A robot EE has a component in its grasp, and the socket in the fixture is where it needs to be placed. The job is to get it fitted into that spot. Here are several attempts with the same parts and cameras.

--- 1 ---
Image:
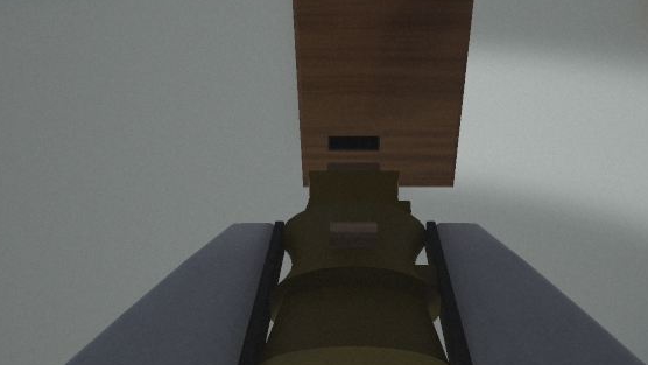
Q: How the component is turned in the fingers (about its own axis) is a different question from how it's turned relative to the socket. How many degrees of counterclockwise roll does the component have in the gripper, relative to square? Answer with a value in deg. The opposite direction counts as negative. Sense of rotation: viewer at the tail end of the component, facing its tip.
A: 0
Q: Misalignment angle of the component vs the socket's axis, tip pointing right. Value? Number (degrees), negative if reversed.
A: 0
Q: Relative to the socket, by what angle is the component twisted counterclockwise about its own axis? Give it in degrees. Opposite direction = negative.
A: 0
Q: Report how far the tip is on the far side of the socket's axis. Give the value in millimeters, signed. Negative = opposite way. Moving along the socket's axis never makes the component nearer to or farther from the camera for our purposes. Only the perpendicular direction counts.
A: 0.2
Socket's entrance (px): (353, 143)

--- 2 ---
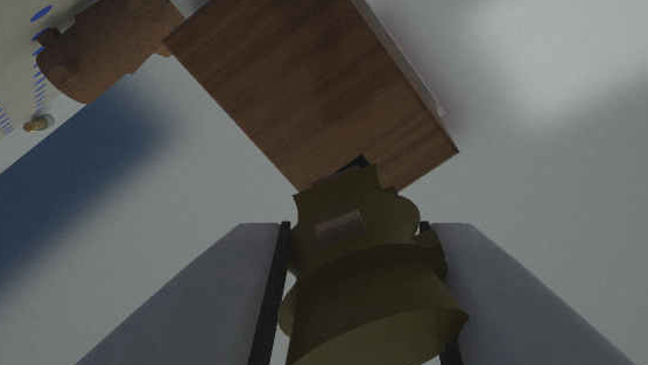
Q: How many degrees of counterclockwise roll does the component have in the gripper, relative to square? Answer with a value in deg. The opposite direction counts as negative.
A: 20
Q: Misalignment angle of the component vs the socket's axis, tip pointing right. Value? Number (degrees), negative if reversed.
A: -5
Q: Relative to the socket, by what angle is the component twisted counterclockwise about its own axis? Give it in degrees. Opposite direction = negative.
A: -17
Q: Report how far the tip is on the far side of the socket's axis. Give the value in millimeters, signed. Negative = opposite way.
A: -3.8
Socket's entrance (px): (346, 173)

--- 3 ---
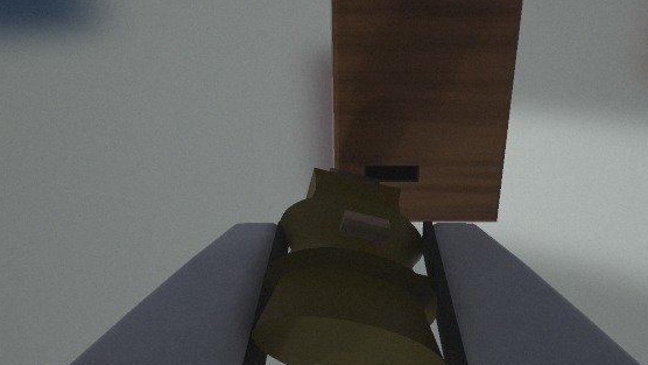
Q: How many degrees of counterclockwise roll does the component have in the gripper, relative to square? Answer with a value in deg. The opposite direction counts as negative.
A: -15
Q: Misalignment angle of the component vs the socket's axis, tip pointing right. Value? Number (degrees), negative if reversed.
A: 0
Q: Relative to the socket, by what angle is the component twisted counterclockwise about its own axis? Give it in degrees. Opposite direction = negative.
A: -15
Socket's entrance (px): (391, 173)

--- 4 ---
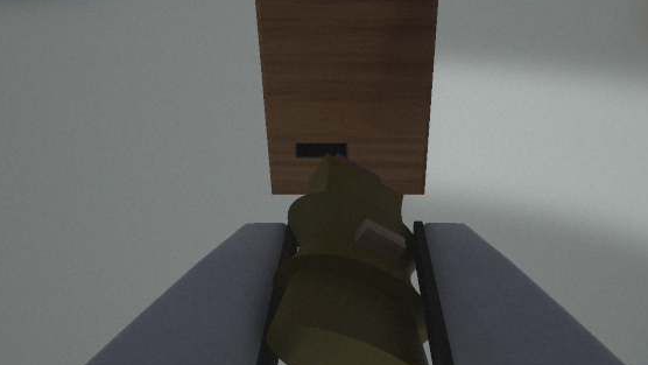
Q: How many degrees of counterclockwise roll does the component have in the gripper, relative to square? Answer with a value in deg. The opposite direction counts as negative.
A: -32
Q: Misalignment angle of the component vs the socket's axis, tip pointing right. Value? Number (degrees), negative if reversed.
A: 0
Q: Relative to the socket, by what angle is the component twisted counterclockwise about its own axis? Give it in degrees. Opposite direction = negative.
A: -32
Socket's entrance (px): (321, 150)

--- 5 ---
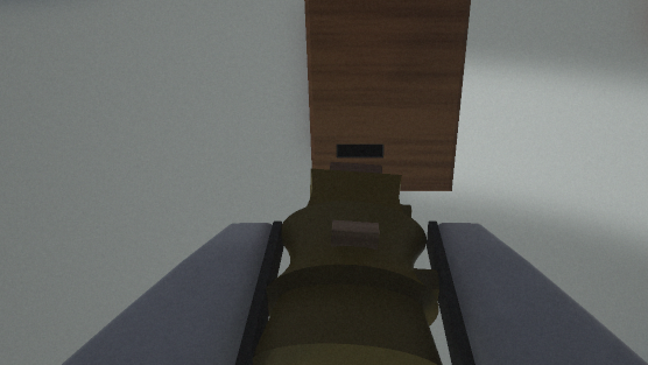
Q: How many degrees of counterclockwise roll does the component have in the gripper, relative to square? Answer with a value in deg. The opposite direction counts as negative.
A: -4
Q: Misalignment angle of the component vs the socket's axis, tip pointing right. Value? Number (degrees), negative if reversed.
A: 1
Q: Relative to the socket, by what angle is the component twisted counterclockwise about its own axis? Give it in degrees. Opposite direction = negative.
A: -4
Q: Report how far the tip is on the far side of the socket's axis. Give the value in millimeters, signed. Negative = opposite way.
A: -4.6
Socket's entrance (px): (360, 150)

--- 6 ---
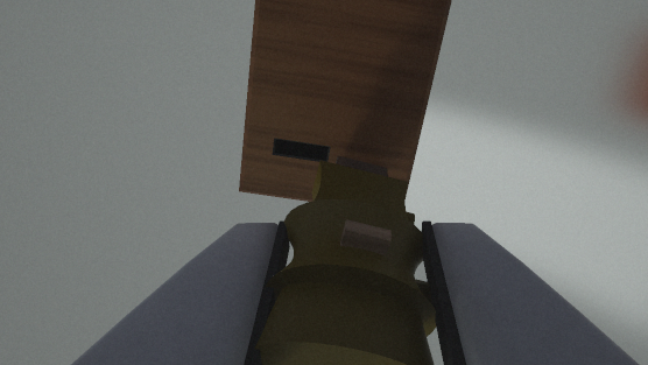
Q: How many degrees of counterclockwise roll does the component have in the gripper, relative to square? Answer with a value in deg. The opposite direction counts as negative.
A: -15
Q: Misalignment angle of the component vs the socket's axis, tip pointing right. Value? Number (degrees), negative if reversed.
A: 3
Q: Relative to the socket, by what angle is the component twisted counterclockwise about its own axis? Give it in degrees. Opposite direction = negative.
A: -5
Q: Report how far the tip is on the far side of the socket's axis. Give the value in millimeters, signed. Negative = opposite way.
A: 1.5
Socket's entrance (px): (301, 150)

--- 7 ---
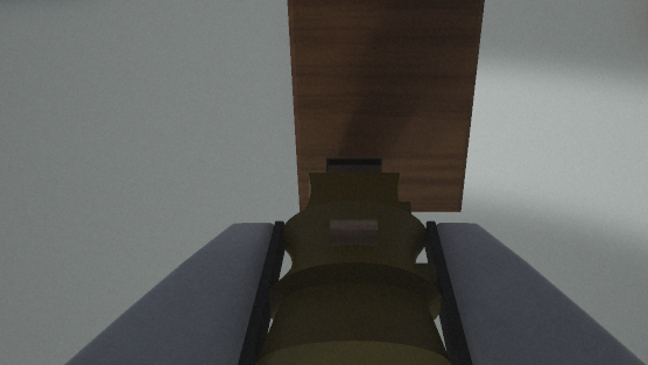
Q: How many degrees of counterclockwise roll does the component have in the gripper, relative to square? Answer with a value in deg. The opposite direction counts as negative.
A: 0
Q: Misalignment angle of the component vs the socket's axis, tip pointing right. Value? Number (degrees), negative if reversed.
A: 0
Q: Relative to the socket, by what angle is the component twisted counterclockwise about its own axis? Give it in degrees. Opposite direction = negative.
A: 0
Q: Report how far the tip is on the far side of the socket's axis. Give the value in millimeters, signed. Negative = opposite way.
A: 0.0
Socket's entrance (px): (354, 166)

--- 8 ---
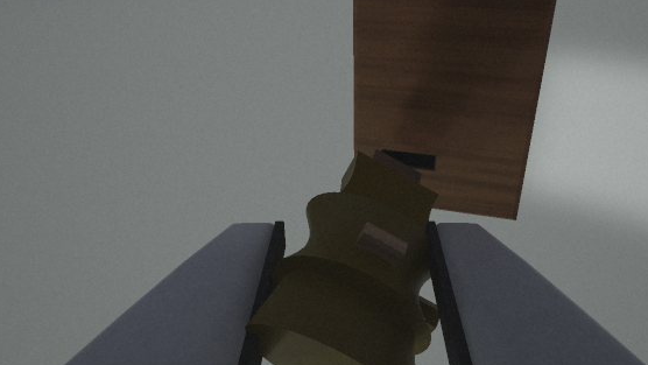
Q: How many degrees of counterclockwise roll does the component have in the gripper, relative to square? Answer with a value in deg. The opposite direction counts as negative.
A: -25
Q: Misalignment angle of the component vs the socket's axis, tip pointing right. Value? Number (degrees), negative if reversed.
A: -2
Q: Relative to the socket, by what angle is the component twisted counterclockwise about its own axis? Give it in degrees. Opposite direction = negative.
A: -26
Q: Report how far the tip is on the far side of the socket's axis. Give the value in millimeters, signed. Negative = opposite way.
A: -0.3
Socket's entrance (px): (408, 160)
